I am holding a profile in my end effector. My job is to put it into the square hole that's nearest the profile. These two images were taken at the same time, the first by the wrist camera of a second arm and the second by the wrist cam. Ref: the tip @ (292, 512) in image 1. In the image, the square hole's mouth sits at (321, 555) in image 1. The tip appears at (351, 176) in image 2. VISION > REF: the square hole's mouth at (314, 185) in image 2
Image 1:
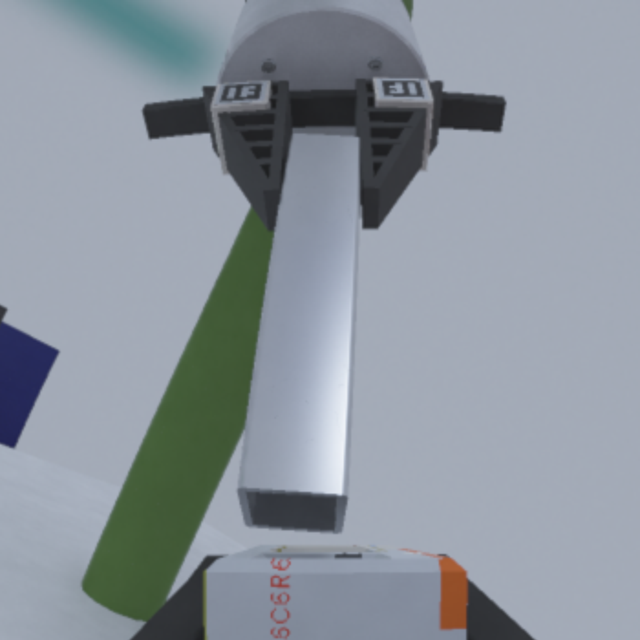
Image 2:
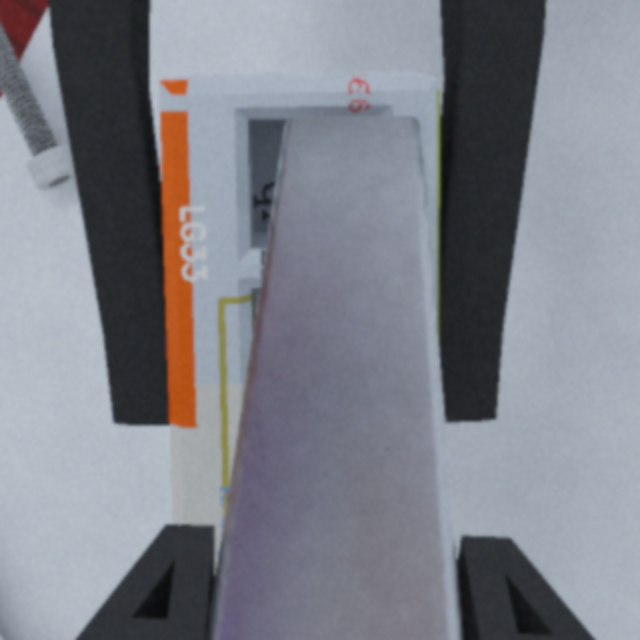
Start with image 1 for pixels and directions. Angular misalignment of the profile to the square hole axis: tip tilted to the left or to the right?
left

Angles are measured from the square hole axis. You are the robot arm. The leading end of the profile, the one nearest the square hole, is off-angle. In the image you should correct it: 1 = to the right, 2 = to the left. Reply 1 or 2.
1

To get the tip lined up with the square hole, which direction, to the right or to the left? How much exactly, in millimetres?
right, 5 mm

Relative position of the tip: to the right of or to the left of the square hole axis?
left

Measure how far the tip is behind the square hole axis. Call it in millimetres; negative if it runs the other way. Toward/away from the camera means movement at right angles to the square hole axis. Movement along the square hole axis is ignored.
-2

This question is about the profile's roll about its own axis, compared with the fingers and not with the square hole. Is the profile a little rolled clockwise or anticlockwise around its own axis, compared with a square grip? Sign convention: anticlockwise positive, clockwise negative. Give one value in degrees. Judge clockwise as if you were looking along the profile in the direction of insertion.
+3

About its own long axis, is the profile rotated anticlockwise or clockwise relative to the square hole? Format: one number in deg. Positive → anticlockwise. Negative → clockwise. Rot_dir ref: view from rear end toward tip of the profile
0

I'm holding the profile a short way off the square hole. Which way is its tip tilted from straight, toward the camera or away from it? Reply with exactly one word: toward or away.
toward

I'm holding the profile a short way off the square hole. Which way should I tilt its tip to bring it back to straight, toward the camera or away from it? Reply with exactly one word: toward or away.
away

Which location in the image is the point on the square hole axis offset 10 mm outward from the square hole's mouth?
(321, 504)

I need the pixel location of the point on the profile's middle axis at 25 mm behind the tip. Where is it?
(302, 401)

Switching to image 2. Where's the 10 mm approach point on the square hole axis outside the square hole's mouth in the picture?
(316, 192)

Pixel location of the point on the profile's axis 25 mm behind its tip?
(349, 261)

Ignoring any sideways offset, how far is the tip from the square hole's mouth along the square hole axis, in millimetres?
8 mm

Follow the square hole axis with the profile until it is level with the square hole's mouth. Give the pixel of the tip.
(348, 170)

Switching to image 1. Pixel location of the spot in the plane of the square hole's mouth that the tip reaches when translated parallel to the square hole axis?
(292, 555)

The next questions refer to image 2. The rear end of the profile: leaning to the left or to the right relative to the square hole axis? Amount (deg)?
left, 4°
